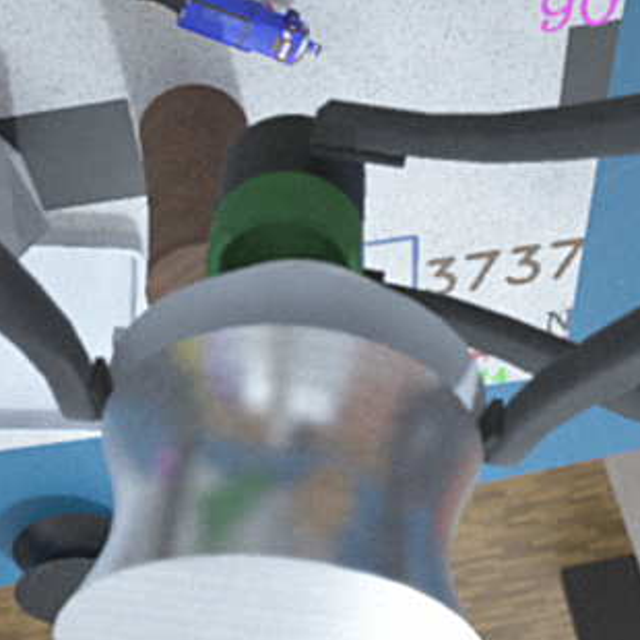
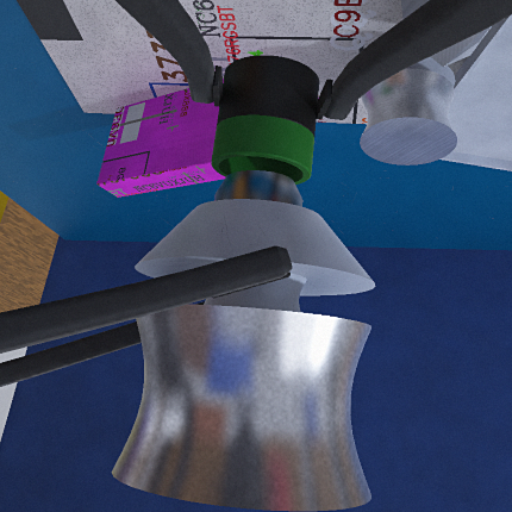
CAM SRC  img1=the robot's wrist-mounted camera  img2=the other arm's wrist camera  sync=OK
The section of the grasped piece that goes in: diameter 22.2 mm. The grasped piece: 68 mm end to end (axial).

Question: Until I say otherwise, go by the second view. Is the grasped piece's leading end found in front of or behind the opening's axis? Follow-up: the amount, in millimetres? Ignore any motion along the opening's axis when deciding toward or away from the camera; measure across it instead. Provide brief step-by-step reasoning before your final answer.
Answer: The second view: tip at [259, 181], opening at [260, 171]
The first view: tip at [304, 295], opening at [282, 277]
Let g be the gap along the axis, d the offset away from the second view's camera, and s the offset to the right in the second view
s ≈ 0.1 mm
In the second view it looks 2.5 mm out along the axis: 0.95 g + 0.31 d = 2.5
In the first view it looks 3.8 mm across the axis (right is positive): -1.0 d + 0.05 s = 3.8
Solving: g = 3.9 mm, d = -3.8 mm
Answer: in front, 3.8 mm
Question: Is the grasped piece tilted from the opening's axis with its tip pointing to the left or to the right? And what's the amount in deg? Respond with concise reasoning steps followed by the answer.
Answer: Tip at [259, 181]
50 mm back along its center line: [246, 389]
If it were straight, that would be at [235, 388]
The difference has a component of 11.1 px to the right
At about 4.39 px/mm, that's 11.1 / 4.39 = 2.5 mm
Its back end leans asin(2.5 / 50) = 3° that way, so its tip points to the left
Answer: left, 3 degrees
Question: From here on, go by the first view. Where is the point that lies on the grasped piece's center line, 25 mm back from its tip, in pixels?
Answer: [292, 411]
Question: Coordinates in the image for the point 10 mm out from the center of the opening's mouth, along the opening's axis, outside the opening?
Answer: [278, 318]
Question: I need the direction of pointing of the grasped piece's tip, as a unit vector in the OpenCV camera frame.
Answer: [0.11, -0.83, 0.55]
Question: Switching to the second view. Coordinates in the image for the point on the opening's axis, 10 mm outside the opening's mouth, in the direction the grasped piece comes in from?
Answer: [256, 207]
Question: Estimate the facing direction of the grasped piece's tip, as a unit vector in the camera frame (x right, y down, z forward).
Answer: [0.08, -0.94, 0.33]
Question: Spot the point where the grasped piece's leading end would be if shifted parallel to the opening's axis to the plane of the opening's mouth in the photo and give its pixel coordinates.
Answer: [261, 166]
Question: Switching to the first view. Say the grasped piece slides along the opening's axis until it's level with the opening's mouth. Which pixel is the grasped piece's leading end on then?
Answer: [305, 279]
